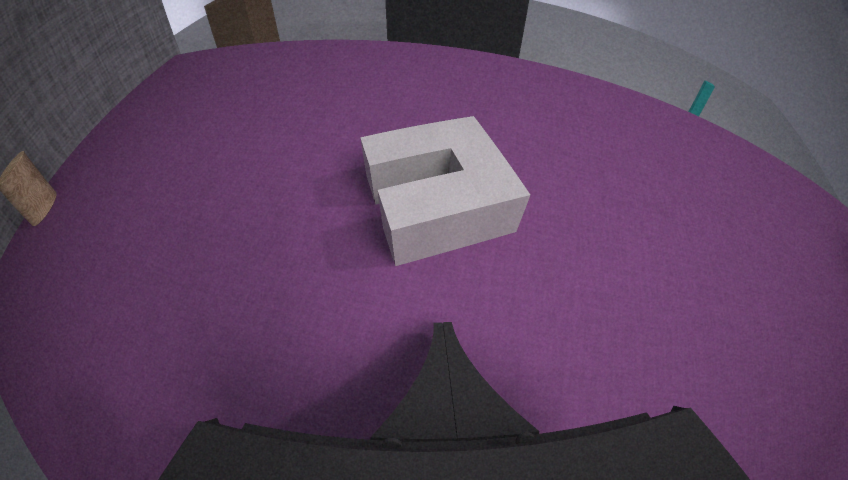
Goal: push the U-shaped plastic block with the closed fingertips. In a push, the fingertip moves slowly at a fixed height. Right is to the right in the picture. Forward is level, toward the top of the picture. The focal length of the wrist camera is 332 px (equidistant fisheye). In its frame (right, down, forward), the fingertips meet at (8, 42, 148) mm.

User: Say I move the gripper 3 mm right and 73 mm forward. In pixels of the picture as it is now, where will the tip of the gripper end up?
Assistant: (444, 207)

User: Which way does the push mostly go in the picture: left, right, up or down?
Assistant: up

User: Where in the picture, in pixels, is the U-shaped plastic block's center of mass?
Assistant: (442, 182)

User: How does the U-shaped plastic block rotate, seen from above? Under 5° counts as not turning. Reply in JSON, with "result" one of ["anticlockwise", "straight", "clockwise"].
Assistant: {"result": "straight"}

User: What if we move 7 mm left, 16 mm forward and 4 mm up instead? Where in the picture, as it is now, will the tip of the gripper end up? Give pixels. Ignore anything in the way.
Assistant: (426, 298)

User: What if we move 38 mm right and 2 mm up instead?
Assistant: (522, 328)
